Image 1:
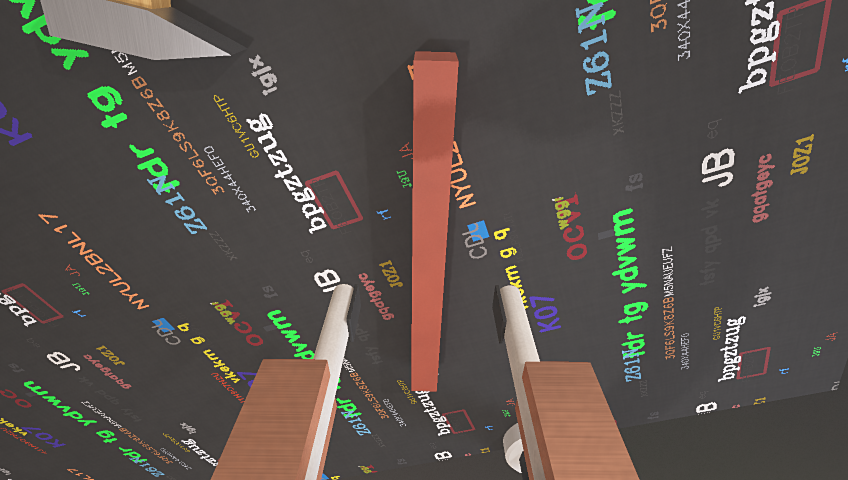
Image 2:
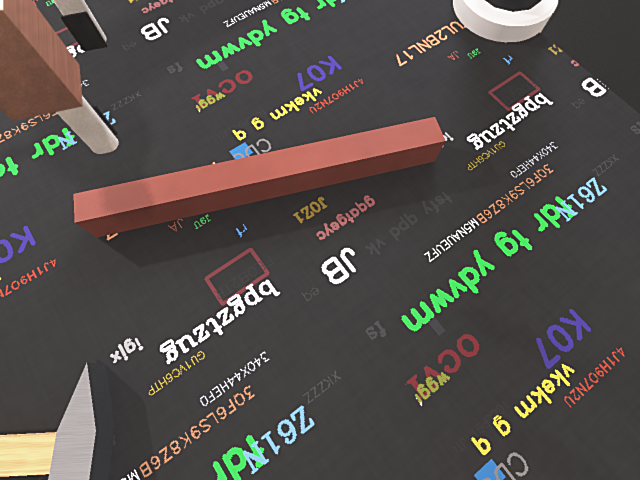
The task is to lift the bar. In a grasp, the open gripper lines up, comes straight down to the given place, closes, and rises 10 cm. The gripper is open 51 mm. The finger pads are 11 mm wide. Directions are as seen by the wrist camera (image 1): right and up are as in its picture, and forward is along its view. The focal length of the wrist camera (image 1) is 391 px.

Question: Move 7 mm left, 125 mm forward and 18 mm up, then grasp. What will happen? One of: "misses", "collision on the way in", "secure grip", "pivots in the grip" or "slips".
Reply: secure grip
